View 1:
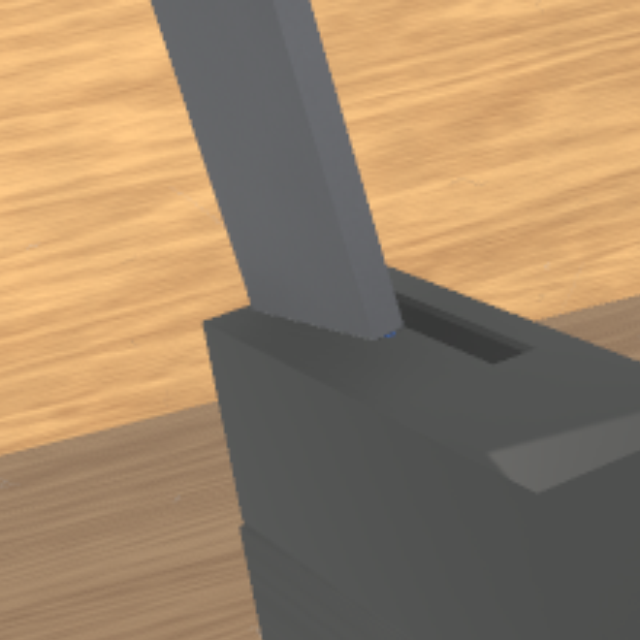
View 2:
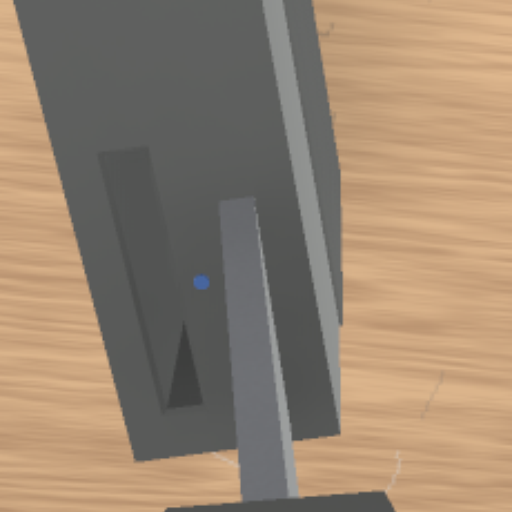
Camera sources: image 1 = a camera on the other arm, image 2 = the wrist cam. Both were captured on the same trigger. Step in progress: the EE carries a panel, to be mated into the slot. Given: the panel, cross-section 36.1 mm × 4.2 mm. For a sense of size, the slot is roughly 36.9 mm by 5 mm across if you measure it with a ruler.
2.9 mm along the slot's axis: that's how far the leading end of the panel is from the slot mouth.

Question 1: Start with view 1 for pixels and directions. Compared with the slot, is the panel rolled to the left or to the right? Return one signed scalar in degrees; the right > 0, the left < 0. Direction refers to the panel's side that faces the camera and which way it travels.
-2
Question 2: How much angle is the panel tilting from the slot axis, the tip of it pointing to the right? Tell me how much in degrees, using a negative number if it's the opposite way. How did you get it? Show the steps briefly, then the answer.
Tip at x=323, y=318
30 mm back along its center line: x=248, y=79
If it were straight, that would be at x=284, y=74
The difference has a component of 36.4 px to the left
At about 8.46 px/mm, that's 36.4 / 8.46 = 4.3 mm
Its tail end leans asin(4.3 / 30) = 8° that way, so its tip points to the right
So: +8
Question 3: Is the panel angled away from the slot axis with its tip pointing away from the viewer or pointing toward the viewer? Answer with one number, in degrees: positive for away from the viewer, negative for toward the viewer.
-5
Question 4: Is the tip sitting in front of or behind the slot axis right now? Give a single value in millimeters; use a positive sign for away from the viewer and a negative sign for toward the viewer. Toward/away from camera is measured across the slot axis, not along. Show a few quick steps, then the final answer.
View 1: tip at x=323, y=318, slot at x=427, y=320
View 2: tip at x=256, y=318, slot at x=155, y=287
Let g be the gap along the axis, d the offset away from view 1's camera, and s the offset to the right in view 1
s ≈ -13.1 mm
In view 1 it looks 2.0 mm out along the axis: 0.94 g + 0.34 d + 0.01 s = 2.0
In view 2 it looks 0.8 mm out along the axis: 0.47 g + 0.88 d - 0.08 s = 0.8
Solving: g = 2.9 mm, d = -1.8 mm
So: -1.8
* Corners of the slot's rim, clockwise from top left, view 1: x=337, y=294, x=368, y=284, x=528, y=348, x=494, y=361
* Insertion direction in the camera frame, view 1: [0.15, 0.83, 0.54]
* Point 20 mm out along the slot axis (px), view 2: x=136, y=367
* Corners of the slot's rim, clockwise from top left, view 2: x=103, y=156, x=143, y=151, x=203, y=406, x=166, y=411
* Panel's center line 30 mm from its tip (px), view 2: x=273, y=479
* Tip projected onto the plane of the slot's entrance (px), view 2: x=257, y=308
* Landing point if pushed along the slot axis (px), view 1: x=326, y=340
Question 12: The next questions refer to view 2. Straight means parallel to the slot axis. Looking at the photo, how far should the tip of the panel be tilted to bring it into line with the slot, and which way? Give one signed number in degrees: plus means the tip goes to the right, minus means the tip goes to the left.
7°
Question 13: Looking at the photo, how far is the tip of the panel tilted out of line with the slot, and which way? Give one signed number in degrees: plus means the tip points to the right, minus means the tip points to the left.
-7°
